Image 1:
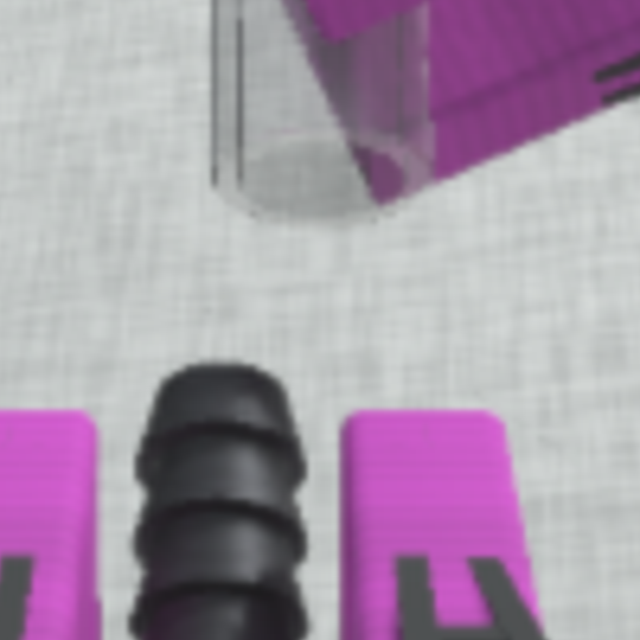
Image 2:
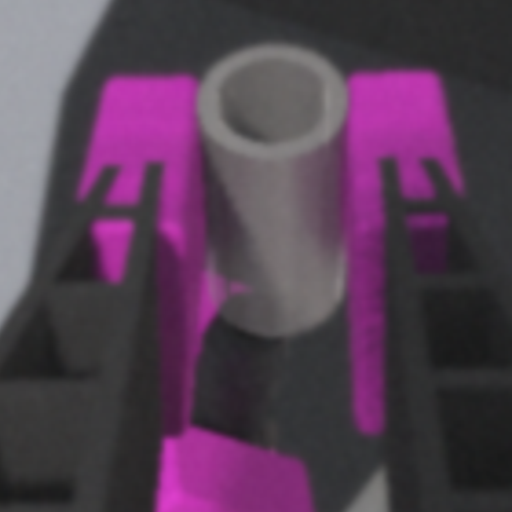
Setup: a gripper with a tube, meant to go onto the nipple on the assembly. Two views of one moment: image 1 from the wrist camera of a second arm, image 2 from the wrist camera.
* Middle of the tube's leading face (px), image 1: [322, 181]
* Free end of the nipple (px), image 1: [221, 399]
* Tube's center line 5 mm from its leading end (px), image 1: [320, 110]
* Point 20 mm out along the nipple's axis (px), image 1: [224, 139]
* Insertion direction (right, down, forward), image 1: [0.00, 0.71, -0.70]
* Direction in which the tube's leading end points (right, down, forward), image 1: [0.01, 0.84, -0.54]
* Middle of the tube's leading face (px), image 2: [276, 278]
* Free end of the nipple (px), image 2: [252, 320]
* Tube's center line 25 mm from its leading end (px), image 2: [273, 110]
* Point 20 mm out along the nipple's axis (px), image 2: [288, 200]
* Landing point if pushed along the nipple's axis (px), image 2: [248, 370]
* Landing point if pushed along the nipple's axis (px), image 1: [326, 385]
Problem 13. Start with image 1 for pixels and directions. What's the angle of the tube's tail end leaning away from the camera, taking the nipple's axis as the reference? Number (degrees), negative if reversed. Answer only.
-11.8
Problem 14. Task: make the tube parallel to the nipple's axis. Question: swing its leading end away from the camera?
No
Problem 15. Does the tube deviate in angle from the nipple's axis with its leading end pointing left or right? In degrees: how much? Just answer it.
Right, 0.7 deg
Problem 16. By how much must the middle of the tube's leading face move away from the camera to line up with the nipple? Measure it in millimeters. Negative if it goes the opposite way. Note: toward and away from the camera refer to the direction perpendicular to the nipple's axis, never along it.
1.4
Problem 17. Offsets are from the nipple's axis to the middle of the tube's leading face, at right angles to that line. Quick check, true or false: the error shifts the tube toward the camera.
True
